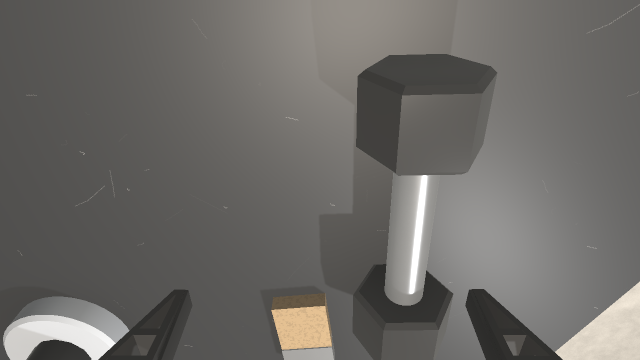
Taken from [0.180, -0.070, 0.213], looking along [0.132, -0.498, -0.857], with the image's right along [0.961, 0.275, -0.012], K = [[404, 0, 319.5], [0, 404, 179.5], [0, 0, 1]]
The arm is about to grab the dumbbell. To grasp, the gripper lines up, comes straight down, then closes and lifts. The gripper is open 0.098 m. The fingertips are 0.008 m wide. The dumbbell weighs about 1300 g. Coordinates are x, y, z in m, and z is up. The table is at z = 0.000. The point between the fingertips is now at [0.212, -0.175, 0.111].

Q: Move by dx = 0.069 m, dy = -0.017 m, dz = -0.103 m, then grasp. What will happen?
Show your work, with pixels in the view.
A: Open fingertips: [346, 211] and [506, 211]
Their height above the table: 0.009 m
Way in: clear.
The fingers overlap it by 0.031 m from their tips.
Width at the pads: 0.023 m
Once gripped, the pads press on it head-on.
Weight: about 1300 g
Center of mass: [410, 228], 0.002 m horizontally from the middle of where it's gripped
The pads can hold that.
Answer: It's held firmly, and lifts cleanly.

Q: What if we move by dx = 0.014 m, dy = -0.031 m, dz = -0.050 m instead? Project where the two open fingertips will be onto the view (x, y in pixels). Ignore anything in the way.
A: [239, 268] and [434, 267]

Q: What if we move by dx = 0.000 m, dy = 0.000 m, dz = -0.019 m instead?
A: [204, 260] and [452, 259]

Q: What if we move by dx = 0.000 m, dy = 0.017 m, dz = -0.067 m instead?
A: [235, 166] and [440, 164]

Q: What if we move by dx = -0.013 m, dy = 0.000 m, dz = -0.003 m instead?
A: [157, 283] and [430, 282]

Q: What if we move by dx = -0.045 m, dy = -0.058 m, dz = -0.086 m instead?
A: [145, 237] and [309, 236]

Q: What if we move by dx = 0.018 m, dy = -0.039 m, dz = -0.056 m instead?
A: [247, 273] and [433, 272]

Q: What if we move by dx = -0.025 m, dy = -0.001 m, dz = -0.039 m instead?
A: [158, 218] and [386, 217]
